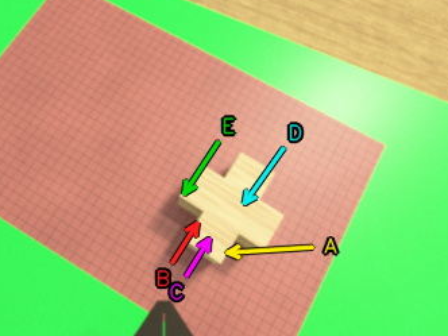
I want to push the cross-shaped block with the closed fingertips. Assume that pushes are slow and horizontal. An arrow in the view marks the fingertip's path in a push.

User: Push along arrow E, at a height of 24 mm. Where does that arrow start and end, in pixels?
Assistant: From [218, 142] to [184, 193]

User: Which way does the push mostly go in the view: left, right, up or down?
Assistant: down

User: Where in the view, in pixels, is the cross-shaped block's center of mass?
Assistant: [226, 209]

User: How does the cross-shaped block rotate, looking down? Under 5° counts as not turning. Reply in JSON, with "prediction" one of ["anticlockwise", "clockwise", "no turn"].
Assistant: {"prediction": "anticlockwise"}
